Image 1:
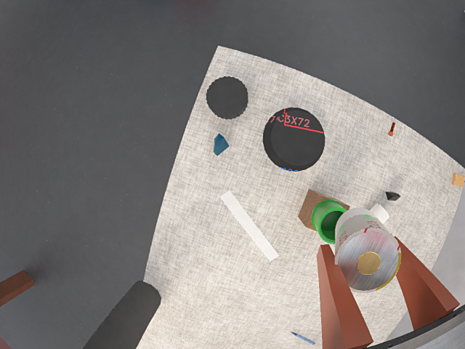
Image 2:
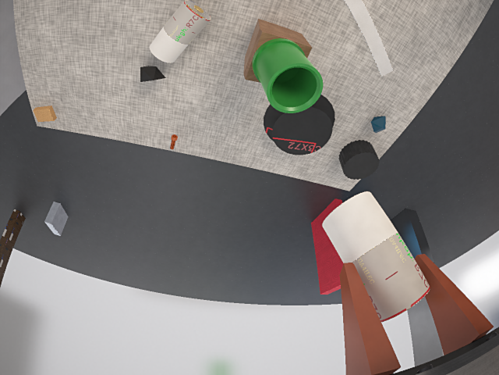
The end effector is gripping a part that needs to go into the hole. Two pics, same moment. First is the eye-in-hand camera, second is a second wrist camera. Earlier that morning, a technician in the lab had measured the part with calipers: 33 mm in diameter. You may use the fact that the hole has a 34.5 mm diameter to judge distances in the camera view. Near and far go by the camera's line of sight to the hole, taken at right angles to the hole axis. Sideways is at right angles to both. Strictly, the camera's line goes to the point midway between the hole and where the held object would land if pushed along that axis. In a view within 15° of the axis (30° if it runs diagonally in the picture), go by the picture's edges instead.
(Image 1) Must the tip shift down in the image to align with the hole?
Yes
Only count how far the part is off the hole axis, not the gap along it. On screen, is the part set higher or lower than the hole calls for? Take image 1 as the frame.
higher
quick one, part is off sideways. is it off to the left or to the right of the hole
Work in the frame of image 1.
to the left
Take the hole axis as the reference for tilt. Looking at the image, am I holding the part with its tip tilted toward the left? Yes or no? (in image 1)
No
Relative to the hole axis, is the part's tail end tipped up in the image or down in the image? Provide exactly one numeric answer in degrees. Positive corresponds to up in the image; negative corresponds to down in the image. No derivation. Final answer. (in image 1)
1.0
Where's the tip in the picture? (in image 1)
[357, 230]
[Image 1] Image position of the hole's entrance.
[336, 226]
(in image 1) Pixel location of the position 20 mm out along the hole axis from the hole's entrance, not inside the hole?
[340, 231]
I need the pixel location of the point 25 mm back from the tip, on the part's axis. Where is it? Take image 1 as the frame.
[360, 240]
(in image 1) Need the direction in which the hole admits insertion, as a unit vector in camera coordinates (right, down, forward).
[0.24, -0.03, 0.97]
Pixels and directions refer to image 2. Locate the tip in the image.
[346, 210]
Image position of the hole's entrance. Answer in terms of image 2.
[295, 89]
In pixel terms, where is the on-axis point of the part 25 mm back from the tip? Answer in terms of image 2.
[370, 248]
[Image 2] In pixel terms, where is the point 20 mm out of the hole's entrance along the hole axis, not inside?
[304, 105]
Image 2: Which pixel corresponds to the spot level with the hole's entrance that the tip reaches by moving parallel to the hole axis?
[300, 111]
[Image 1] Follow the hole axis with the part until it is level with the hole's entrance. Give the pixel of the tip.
[332, 208]
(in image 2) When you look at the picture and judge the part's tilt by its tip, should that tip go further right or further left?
The tip should go further right.
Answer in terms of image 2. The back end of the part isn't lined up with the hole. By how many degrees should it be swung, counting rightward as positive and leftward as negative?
-10.4°
